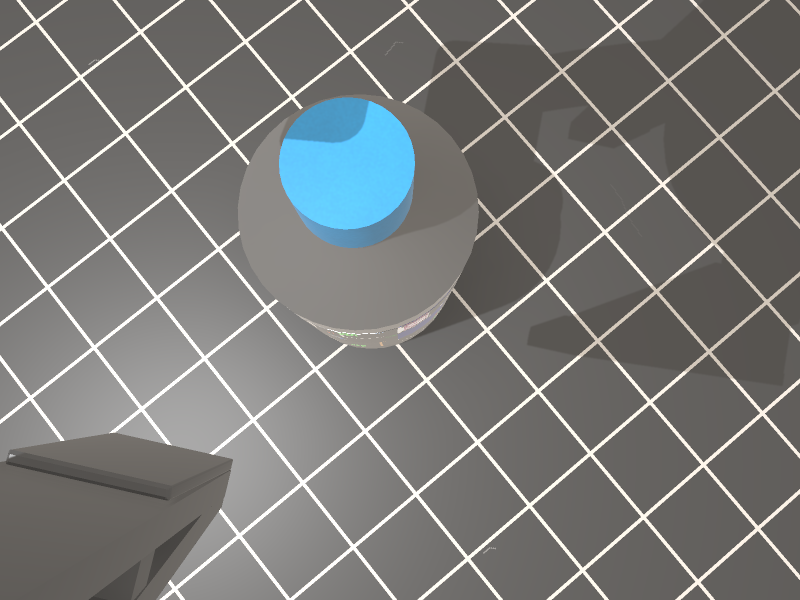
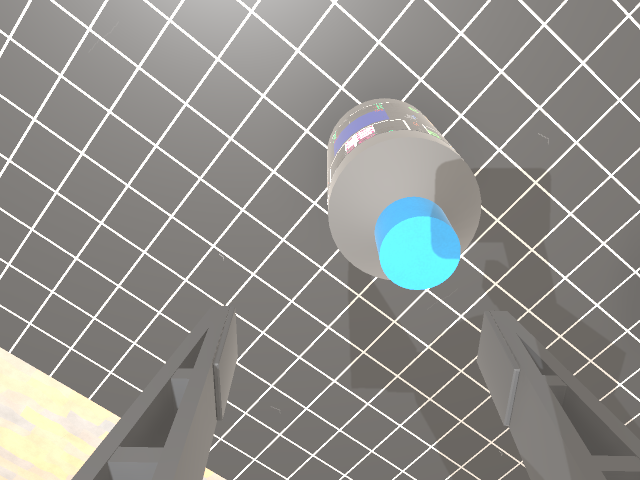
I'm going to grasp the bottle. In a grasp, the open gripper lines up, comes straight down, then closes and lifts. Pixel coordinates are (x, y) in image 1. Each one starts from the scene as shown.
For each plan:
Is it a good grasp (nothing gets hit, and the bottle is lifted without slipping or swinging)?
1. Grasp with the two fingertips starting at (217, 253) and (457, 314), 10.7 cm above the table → No
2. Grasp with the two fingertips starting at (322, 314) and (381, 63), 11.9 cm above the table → Yes
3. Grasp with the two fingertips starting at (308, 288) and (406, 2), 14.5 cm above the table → No
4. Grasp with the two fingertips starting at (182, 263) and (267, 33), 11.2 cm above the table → No
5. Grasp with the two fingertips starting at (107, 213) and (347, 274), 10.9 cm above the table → No
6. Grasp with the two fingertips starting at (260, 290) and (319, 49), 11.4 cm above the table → No
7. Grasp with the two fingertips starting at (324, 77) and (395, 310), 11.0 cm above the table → Yes
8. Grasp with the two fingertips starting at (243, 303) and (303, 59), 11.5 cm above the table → No
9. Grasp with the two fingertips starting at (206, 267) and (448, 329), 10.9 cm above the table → No
